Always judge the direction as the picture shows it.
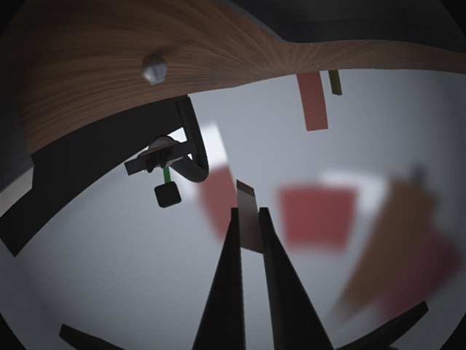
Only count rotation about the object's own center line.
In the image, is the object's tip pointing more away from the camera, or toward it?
Away
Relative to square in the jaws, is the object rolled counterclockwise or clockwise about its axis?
Clockwise
